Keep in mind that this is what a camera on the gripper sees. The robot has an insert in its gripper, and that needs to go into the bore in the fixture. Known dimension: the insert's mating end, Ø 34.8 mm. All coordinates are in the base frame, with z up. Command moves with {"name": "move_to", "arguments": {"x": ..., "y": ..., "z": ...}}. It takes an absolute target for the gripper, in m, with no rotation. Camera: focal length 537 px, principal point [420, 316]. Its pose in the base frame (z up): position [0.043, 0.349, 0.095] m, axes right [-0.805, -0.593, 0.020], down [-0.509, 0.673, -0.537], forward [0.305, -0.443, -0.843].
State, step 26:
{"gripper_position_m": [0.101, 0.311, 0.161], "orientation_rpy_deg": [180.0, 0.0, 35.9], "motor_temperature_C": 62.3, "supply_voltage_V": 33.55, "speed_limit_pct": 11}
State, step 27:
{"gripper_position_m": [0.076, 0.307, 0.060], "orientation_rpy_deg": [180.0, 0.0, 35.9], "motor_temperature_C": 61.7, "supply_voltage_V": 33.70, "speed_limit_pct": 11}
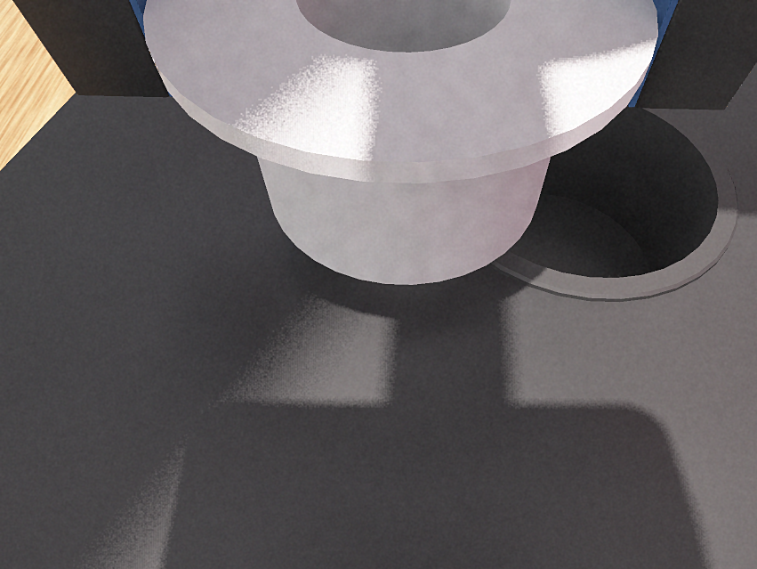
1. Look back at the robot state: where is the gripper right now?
[0.076, 0.307, 0.060]

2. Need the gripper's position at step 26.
[0.101, 0.311, 0.161]

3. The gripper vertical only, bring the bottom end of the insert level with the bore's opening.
{"name": "move_to", "arguments": {"x": 0.076, "y": 0.307, "z": 0.054}}
